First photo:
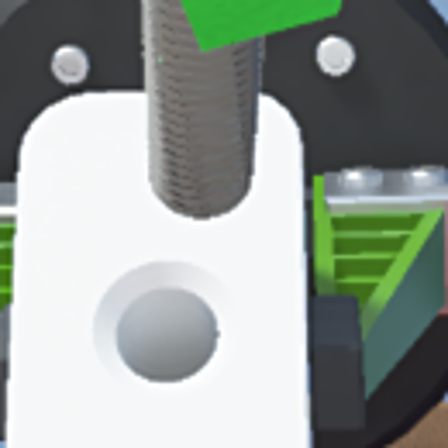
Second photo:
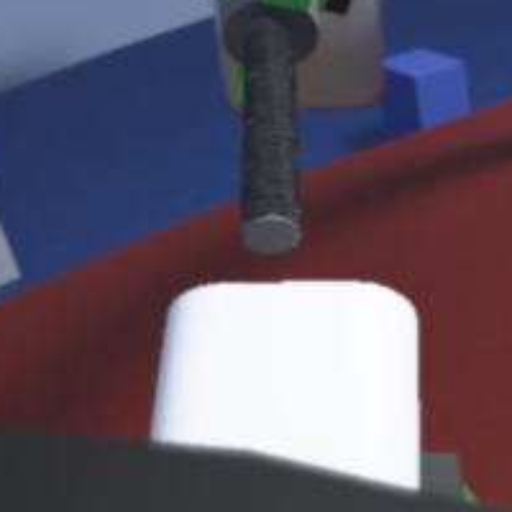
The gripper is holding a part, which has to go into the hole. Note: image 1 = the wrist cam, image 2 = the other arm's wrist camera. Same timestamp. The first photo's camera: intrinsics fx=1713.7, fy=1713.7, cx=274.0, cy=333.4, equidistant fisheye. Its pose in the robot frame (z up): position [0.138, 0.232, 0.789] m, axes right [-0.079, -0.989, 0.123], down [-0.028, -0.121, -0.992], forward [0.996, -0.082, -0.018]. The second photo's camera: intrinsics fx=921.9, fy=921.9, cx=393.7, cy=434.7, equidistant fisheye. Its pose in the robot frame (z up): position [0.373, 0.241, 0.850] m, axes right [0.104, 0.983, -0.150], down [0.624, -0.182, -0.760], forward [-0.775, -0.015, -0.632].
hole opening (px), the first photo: (165,327)
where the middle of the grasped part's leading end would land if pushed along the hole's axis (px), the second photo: (256,391)
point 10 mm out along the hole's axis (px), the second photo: (303,330)
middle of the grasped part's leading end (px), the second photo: (270,237)
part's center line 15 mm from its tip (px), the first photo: (203,59)
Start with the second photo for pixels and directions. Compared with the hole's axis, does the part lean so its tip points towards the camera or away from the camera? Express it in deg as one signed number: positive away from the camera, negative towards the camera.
+3
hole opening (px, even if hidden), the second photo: (299,400)
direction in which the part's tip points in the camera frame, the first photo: [-0.05, 0.44, 0.90]
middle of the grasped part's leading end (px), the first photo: (201,176)
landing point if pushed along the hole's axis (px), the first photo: (221,300)
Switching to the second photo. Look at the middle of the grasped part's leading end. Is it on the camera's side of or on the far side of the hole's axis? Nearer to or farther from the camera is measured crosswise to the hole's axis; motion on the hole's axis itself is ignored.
camera's side
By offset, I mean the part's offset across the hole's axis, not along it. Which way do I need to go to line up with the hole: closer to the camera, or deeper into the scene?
Deeper into the scene.
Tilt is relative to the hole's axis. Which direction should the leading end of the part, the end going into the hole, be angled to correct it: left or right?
left
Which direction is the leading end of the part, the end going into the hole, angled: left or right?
right
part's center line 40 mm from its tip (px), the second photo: (269,33)
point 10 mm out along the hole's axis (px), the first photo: (154,279)
